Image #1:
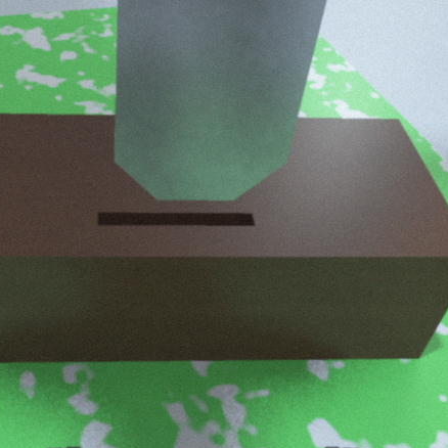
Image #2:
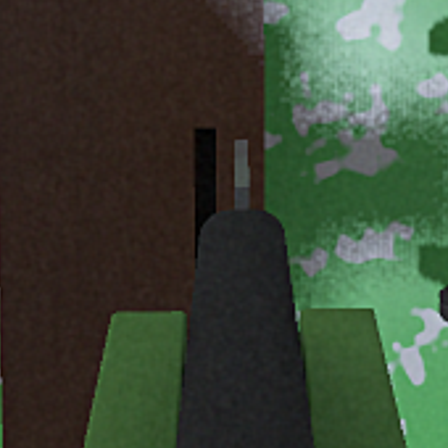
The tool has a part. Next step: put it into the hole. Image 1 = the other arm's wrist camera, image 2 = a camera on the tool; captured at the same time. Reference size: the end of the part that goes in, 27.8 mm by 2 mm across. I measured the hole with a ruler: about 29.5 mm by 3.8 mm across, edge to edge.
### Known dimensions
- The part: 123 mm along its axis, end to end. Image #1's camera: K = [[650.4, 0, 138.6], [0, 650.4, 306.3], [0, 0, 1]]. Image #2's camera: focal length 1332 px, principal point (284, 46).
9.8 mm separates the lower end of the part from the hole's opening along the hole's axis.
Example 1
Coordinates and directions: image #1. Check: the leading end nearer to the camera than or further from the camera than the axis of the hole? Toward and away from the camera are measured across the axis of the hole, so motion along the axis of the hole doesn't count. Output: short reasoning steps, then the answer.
Image #1: leading end at (195, 198), hole at (176, 219)
Image #2: leading end at (241, 213), hole at (205, 211)
Let g be the gap along the axis, d the offset away from image #1's camera, and s the offset to the right in image #1
s ≈ 2.9 mm
In image #1 it looks 3.8 mm out along the axis: 0.77 g + 0.64 d - 0.01 s = 3.8
In image #2 it looks 6.1 mm across the axis (right is positive): -1.0 d + 0.06 s = 6.1
Solving: g = 9.9 mm, d = -5.9 mm
Answer: Nearer
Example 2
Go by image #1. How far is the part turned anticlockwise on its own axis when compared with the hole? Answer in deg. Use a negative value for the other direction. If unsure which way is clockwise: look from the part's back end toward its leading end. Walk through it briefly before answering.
Across its leading end, its midline runs from (157, 198) to (233, 198)
Matched to the hole, that would run from (157, 198) to (233, 198)
So it's rolled about 0°
Answer: 0
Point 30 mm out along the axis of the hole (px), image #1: (192, 68)
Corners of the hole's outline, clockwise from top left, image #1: (97, 212), (252, 213), (255, 225), (97, 225)
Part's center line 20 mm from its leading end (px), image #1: (209, 90)
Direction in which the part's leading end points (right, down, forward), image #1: [-0.04, 0.68, 0.74]
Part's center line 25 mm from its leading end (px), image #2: (242, 254)
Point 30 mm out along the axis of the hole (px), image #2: (200, 258)
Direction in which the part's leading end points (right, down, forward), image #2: [-0.04, -0.11, 0.99]
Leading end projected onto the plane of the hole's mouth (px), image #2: (241, 200)
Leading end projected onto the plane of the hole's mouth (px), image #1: (189, 241)
